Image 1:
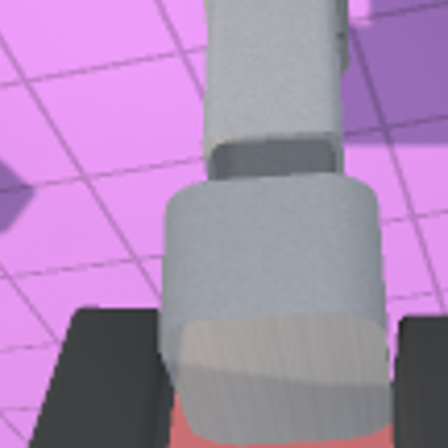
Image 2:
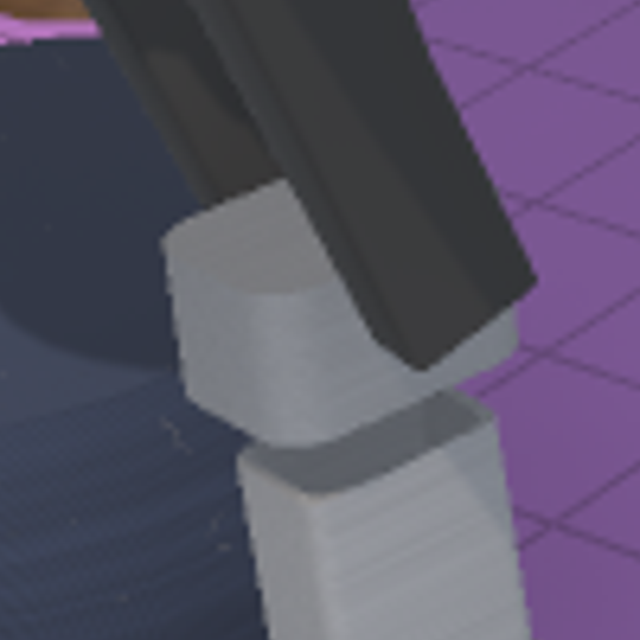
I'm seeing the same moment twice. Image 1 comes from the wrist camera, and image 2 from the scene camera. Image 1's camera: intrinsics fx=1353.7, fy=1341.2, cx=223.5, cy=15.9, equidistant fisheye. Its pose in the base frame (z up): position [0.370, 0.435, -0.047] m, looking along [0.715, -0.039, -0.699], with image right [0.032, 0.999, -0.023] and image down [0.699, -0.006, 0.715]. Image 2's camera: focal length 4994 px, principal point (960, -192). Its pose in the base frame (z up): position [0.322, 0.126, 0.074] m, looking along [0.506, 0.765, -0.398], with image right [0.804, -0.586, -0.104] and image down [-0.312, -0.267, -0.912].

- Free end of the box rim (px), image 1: (277, 196)
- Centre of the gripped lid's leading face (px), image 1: (280, 251)
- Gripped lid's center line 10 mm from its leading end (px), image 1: (281, 354)
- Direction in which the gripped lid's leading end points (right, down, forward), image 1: [0.01, -0.74, 0.67]
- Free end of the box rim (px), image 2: (365, 436)
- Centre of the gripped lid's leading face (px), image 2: (352, 368)
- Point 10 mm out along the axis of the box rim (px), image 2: (346, 323)
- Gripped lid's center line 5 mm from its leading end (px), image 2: (345, 310)
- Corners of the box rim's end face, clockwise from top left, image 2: (227, 455), (419, 365), (503, 416), (310, 510)
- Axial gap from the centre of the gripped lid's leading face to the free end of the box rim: 6.0 mm
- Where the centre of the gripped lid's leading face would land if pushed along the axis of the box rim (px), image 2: (364, 434)
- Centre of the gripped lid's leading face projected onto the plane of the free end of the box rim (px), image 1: (280, 196)
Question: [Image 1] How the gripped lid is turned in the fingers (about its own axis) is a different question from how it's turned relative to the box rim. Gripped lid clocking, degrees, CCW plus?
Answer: +6°
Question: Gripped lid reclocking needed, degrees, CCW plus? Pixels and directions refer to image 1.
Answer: -6°
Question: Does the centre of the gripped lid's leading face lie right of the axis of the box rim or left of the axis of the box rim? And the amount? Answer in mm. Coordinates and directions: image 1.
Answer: 0.2 mm right
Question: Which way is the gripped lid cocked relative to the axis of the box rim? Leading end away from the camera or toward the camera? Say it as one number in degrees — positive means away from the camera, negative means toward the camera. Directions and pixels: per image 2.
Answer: -1
